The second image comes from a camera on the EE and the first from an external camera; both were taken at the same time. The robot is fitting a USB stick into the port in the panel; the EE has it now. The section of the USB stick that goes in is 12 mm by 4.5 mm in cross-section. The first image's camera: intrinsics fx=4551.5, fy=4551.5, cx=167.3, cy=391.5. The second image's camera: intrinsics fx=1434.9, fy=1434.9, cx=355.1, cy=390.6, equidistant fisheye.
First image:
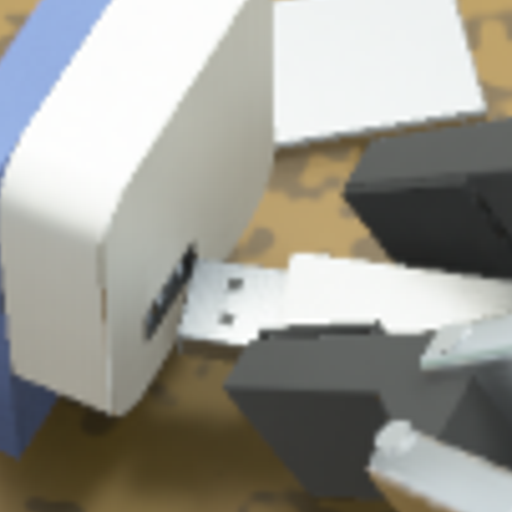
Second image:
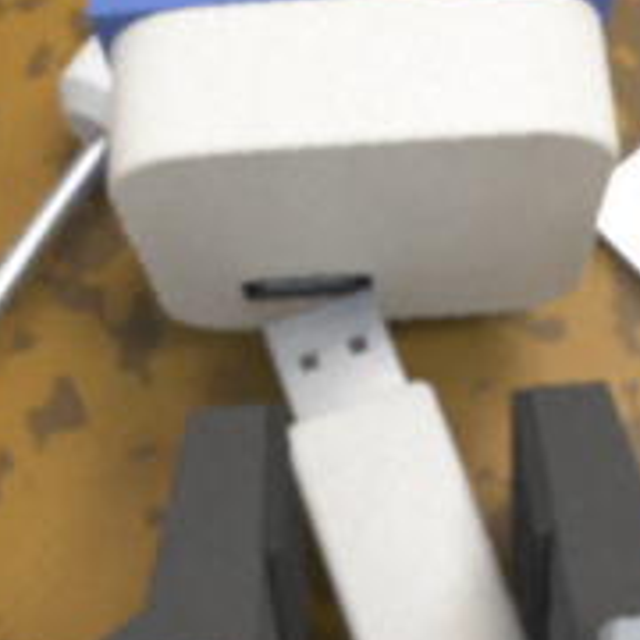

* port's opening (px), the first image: (170, 291)
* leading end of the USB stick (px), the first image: (186, 306)
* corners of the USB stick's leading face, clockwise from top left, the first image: (195, 257), (196, 278), (178, 356), (176, 335)
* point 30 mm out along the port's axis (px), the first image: (389, 379)
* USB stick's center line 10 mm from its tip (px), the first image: (265, 317)
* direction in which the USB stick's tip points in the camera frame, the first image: [-0.98, -0.14, 0.14]
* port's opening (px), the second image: (307, 287)
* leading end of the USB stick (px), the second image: (317, 312)
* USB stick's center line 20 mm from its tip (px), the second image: (381, 486)
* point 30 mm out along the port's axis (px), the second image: (322, 573)
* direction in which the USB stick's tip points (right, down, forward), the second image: [-0.33, -0.90, 0.29]
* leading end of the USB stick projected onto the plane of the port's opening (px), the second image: (316, 297)
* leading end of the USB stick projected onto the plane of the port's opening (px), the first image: (174, 301)

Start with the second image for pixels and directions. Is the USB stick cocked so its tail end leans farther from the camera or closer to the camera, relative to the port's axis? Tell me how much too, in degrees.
1.3 degrees closer

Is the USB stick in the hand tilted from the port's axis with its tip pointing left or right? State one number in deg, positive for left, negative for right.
16.1

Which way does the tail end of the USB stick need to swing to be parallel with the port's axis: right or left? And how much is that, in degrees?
16.1 degrees left

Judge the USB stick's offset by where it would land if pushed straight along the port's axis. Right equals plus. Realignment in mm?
-1 mm

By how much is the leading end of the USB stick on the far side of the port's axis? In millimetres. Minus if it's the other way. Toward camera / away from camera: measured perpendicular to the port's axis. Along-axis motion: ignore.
3

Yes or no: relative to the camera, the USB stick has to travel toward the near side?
Yes

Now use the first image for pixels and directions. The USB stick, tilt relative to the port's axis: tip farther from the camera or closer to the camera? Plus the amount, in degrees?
8.2 degrees closer

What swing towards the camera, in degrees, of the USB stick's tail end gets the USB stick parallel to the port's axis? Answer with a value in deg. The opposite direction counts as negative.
8.2
